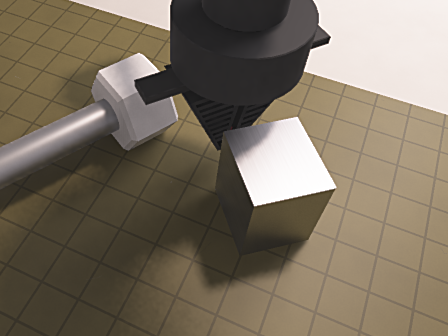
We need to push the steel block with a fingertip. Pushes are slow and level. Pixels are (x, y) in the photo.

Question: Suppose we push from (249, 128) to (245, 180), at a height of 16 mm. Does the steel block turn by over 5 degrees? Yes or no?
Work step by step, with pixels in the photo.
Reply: In the photo, it goes mostly down.
The center of mass is at (267, 188). Projected to the push's height, it's at (263, 200).
The push's line passes left of the center of mass.
Pushing down, left of the center of mass, turns it counterclockwise.
Answer: Yes
